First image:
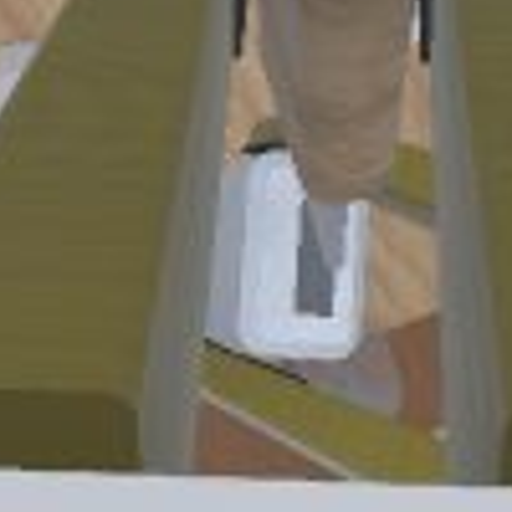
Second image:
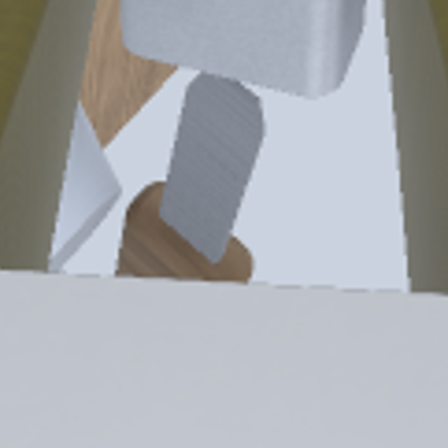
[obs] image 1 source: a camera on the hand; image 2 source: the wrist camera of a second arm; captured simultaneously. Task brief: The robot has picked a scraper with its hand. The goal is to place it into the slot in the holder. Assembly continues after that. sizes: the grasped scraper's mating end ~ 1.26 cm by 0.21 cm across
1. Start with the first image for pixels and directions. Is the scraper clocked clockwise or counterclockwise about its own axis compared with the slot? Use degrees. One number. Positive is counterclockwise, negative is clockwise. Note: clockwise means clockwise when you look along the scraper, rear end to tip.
19
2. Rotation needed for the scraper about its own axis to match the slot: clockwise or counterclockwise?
clockwise
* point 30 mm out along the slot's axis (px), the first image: (377, 253)
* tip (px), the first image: (322, 243)
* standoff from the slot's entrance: 7.3 mm
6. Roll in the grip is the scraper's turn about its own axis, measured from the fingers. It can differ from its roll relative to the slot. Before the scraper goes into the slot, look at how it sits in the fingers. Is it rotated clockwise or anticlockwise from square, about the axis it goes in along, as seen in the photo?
It's rotated anticlockwise from square.
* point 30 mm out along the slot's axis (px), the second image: (241, 208)
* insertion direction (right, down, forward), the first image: [-0.26, 0.26, 0.93]
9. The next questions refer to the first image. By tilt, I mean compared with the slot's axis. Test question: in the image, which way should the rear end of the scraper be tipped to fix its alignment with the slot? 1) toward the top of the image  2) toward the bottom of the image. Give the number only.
2
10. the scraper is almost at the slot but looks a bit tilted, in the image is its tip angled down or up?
its tip is angled down.
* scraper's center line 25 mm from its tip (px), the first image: (324, 191)
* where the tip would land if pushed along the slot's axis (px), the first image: (309, 245)
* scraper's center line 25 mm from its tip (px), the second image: (211, 159)
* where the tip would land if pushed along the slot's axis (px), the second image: (234, 40)
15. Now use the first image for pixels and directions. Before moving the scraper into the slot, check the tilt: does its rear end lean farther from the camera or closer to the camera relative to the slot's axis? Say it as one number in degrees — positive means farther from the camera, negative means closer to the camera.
-14
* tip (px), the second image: (233, 81)
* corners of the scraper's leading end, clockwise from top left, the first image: (310, 217), (317, 215), (335, 270), (328, 272)
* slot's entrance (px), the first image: (316, 258)
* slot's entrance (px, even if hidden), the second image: (244, 49)
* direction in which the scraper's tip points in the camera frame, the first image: [0.00, 0.49, 0.87]
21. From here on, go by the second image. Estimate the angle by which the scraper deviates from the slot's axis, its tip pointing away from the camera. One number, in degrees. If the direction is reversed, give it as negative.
-19
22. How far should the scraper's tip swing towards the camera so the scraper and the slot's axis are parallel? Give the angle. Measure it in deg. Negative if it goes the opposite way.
-19
